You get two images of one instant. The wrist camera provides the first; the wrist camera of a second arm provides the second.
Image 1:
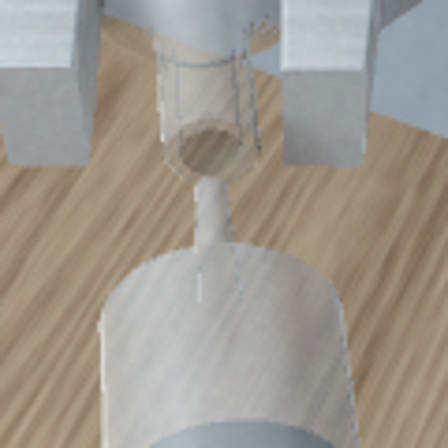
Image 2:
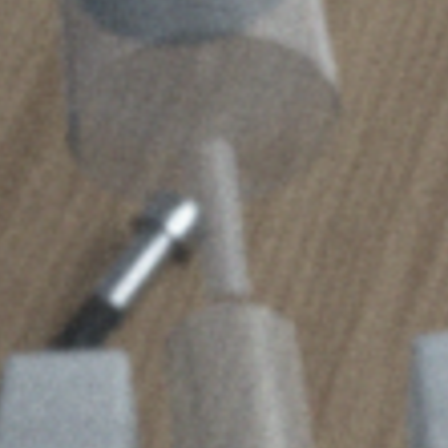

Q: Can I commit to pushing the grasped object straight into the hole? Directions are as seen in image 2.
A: Not yet. Move the grasped object 1 mm nearer to the camera. Then push it straight in.
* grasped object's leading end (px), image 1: (211, 188)
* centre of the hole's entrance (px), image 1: (211, 152)
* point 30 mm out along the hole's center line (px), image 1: (233, 415)
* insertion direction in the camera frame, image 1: [-0.11, -0.85, 0.52]
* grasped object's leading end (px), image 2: (228, 304)
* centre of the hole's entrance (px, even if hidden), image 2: (228, 338)
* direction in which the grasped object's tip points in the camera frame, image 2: [0.15, 0.77, -0.62]
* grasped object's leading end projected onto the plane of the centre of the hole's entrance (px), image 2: (233, 346)
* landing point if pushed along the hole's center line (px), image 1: (208, 161)
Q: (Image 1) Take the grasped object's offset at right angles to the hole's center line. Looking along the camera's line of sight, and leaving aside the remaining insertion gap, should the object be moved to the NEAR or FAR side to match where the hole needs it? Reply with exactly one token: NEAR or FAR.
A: NEAR
